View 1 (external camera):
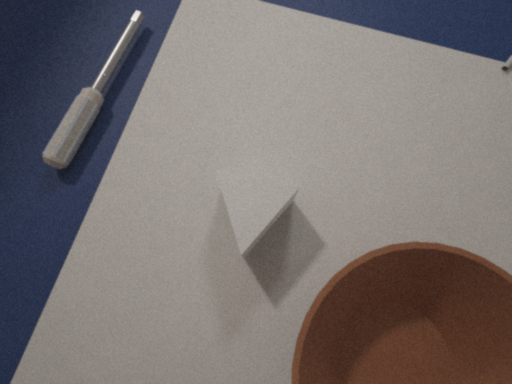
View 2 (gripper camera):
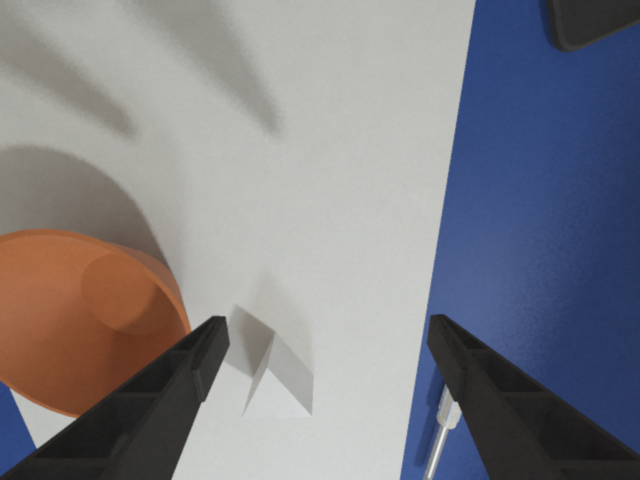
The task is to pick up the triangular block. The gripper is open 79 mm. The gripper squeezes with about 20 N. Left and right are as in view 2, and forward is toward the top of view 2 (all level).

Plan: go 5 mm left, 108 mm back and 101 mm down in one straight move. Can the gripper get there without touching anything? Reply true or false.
false
